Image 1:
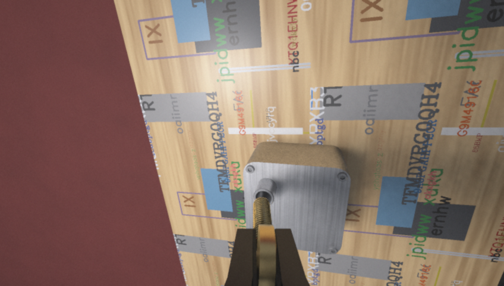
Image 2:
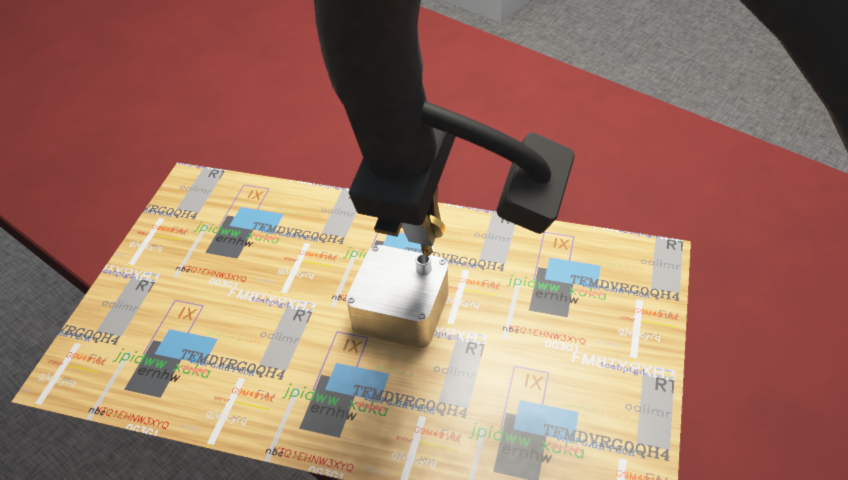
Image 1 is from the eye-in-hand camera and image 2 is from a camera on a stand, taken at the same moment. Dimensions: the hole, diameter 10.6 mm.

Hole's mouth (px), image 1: (263, 197)
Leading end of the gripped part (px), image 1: (261, 204)
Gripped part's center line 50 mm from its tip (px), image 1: (265, 281)
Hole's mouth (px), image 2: (423, 259)
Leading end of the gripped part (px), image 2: (427, 251)
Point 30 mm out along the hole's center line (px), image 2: (421, 234)
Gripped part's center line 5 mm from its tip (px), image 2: (427, 248)
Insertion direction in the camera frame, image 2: [0.05, 0.67, 0.74]
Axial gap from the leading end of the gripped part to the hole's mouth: 13 mm
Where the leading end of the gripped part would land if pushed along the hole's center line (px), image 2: (428, 261)
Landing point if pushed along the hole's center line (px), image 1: (265, 191)
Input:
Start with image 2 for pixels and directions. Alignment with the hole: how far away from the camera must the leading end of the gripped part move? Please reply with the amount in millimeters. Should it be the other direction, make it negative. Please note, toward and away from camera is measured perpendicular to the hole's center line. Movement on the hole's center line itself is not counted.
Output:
+3
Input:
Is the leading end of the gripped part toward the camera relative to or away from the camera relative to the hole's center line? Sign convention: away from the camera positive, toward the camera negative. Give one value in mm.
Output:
-3
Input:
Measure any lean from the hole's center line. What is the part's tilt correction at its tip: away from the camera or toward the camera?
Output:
The tip needs 13° toward the camera.
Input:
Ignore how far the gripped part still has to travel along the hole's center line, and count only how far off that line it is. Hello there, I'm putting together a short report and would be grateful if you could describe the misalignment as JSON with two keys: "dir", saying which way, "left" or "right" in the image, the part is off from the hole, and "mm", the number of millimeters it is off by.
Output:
{"dir": "right", "mm": 4}
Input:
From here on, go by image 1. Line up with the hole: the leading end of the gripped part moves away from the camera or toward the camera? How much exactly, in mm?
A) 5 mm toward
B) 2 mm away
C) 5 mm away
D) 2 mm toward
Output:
C
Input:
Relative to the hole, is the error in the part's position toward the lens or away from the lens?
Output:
Toward the lens
